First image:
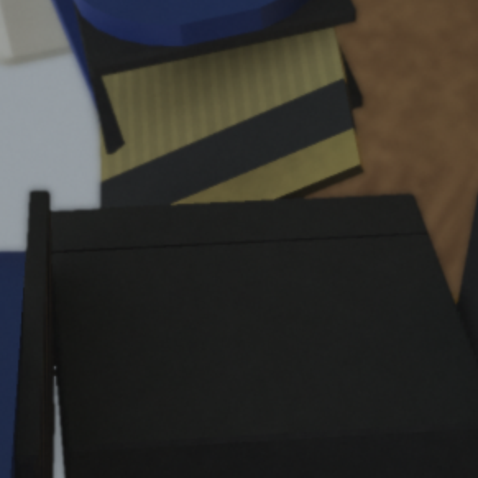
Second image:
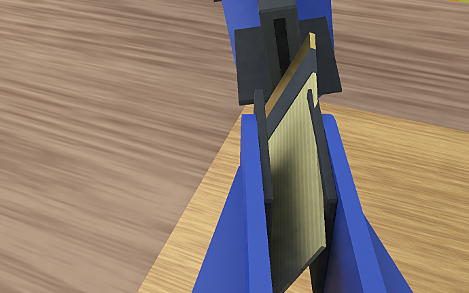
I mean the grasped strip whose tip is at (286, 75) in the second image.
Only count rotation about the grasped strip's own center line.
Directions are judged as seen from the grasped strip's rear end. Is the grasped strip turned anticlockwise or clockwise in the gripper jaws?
Clockwise
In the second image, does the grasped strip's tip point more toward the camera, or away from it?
Away
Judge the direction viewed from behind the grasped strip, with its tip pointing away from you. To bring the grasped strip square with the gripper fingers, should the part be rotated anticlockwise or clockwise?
Anticlockwise
